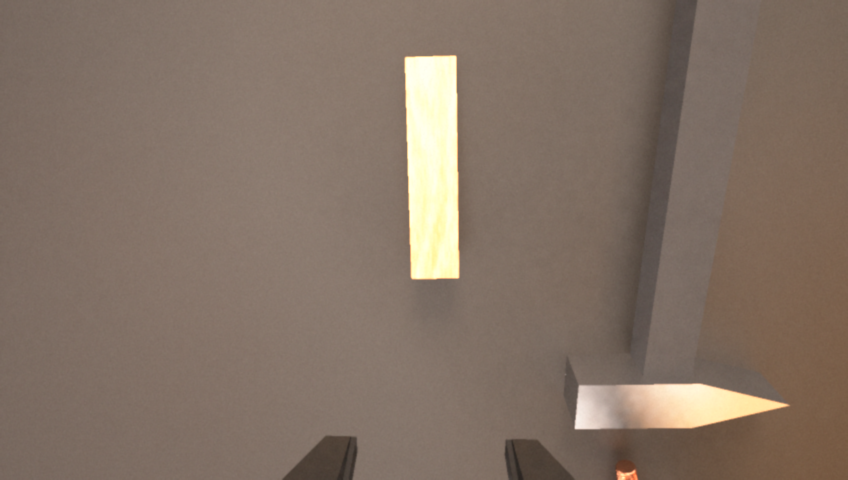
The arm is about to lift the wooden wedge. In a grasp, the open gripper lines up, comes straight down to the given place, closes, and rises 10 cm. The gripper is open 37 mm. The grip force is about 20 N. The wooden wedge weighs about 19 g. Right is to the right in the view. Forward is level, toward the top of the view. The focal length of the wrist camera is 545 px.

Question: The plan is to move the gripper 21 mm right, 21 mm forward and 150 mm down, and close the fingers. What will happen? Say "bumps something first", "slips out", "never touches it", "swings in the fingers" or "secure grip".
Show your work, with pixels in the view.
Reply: Open fingertips: (437, 189) and (513, 190)
Their height above the table: 8 mm
Way in: a finger hits the wooden wedge at (437, 198).
Answer: bumps something first
